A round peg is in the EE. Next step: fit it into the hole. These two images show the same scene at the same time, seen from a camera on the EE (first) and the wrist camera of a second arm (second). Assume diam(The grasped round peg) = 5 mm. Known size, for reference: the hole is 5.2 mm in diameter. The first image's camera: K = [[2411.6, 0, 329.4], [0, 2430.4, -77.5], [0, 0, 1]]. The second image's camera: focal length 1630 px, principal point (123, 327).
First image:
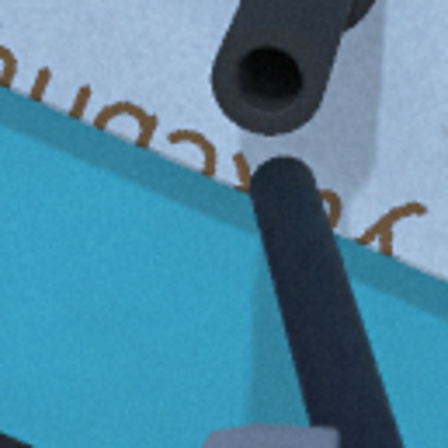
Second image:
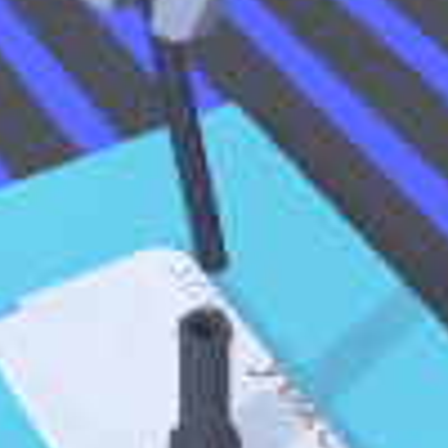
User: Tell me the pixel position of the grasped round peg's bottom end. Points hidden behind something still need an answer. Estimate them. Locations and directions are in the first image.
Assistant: (282, 187)

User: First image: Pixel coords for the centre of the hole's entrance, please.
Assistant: (268, 81)

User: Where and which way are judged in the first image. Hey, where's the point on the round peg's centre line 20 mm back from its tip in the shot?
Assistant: (316, 302)

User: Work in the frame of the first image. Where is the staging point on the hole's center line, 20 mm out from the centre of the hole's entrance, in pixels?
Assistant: (232, 176)

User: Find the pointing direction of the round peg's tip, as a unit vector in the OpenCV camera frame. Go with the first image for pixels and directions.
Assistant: [-0.13, -0.28, 0.95]

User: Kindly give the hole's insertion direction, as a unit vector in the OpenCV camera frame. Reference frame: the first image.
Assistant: [0.10, -0.27, 0.96]

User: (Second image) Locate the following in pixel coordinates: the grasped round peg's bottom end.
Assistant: (213, 265)

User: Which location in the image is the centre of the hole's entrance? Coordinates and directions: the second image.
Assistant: (205, 326)

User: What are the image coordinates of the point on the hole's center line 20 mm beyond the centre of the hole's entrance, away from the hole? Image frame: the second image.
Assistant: (205, 238)

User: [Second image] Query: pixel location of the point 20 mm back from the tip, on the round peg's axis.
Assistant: (191, 163)

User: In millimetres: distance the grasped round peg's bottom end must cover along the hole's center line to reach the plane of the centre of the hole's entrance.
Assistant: 8.8 mm

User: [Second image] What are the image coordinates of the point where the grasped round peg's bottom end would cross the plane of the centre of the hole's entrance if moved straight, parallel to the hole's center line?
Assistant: (213, 303)

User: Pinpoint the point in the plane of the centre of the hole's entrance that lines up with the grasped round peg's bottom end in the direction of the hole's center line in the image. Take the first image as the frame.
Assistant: (295, 145)

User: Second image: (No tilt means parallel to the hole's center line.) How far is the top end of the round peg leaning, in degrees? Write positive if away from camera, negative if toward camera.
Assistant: +9°

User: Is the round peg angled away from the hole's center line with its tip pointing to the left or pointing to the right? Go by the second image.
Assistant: right

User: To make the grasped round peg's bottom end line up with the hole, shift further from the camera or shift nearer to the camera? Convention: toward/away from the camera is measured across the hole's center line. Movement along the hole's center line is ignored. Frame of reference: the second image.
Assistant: nearer

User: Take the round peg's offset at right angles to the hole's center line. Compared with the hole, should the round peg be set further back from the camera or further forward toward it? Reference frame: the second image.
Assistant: Further forward
